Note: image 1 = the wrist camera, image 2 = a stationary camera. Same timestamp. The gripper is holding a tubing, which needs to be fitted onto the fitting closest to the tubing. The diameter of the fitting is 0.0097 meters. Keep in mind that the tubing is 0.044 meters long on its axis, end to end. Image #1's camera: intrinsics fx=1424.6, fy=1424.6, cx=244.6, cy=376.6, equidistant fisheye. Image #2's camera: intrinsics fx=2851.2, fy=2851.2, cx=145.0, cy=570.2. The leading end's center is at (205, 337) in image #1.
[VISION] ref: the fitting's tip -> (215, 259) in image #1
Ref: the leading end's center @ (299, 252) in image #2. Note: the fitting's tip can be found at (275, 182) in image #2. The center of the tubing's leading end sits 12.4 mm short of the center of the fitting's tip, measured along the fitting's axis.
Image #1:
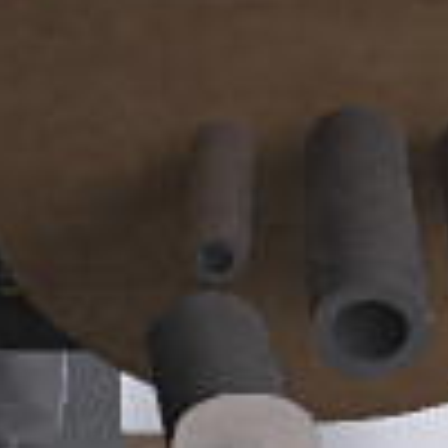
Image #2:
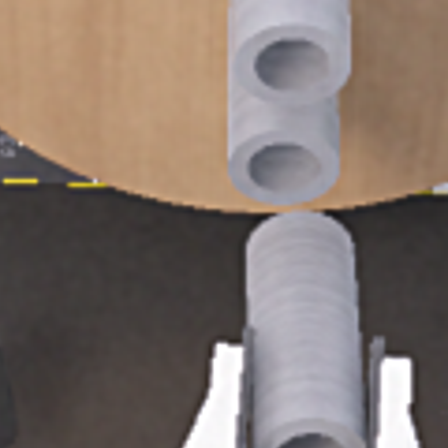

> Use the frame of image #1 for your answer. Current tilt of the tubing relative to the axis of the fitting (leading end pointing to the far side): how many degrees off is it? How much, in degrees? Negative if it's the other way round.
0
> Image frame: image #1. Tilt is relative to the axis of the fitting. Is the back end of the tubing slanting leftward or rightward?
It slants rightward.
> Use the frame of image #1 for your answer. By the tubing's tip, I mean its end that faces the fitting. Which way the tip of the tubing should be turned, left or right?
It should be turned to the right.
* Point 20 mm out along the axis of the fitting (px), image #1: (210, 354)
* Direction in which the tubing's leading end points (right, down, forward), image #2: [0.00, -0.71, 0.70]
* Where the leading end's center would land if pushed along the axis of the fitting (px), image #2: (298, 187)
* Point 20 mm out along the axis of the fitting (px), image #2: (275, 288)
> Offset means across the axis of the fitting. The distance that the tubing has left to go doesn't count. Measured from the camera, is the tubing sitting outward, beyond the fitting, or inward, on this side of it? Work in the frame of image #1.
Outward
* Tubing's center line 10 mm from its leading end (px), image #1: (217, 388)
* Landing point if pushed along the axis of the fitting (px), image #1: (208, 280)
